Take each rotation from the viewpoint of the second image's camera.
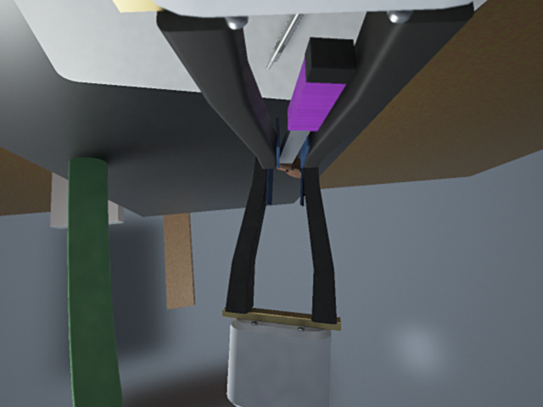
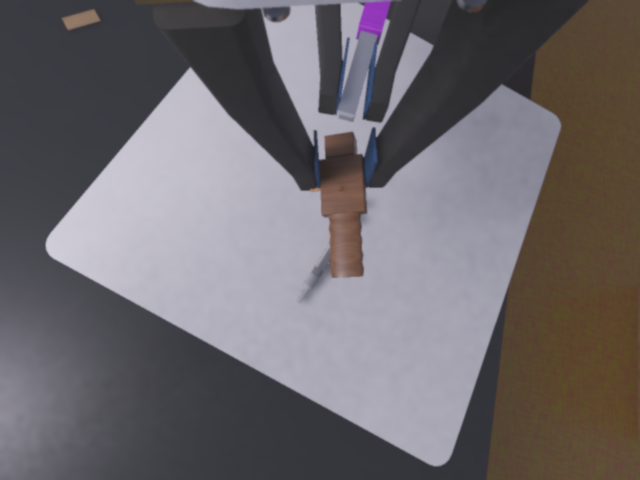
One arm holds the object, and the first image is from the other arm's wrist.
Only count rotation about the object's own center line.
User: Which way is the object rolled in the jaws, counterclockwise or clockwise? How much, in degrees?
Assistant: counterclockwise, 14 deg
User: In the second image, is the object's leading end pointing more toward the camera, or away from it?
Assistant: away
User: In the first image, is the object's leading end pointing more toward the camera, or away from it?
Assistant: toward
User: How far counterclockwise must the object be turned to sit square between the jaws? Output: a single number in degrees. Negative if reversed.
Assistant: -14
